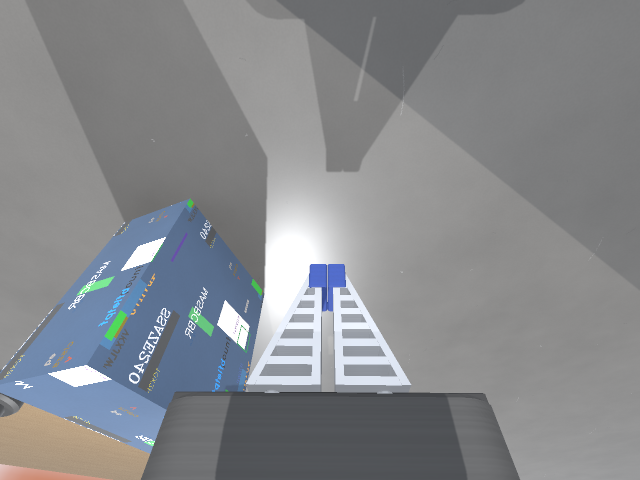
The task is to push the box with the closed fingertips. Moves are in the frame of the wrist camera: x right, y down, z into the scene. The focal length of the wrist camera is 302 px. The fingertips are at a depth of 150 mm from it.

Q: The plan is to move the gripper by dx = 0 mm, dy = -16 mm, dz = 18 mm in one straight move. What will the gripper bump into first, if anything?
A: Nothing
